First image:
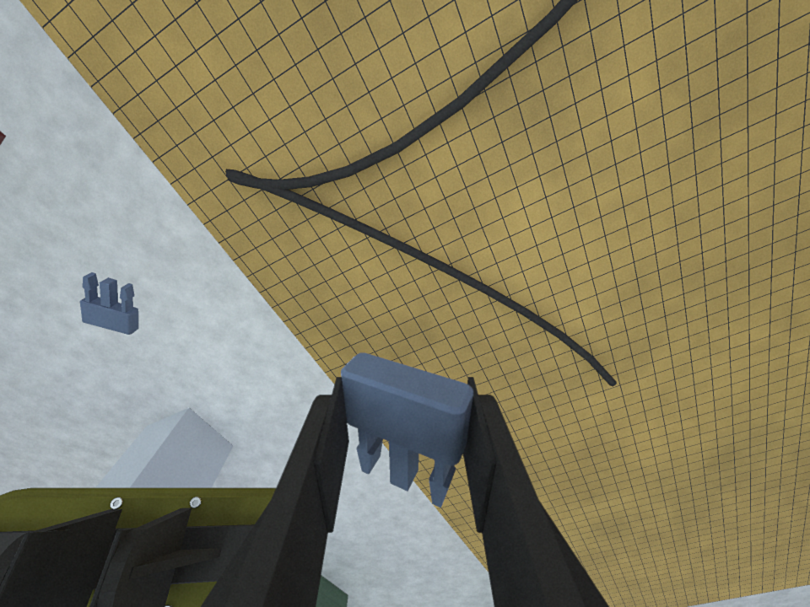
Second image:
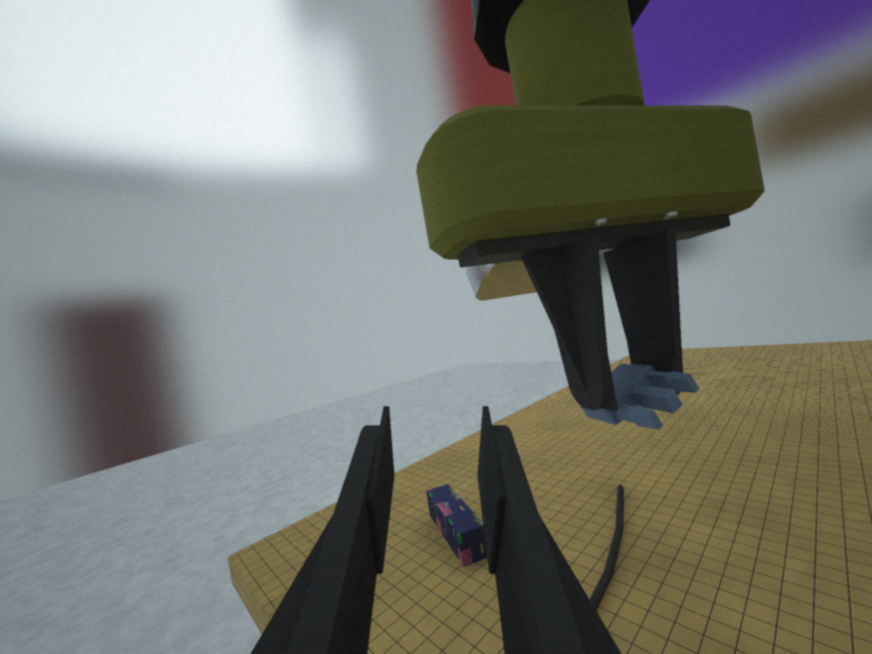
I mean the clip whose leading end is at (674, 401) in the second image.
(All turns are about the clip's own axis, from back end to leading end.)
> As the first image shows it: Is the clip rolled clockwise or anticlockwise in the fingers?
clockwise

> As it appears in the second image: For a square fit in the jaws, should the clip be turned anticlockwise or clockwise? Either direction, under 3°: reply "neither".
clockwise

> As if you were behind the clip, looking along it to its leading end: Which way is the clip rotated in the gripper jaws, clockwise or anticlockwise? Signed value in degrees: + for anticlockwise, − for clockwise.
-26
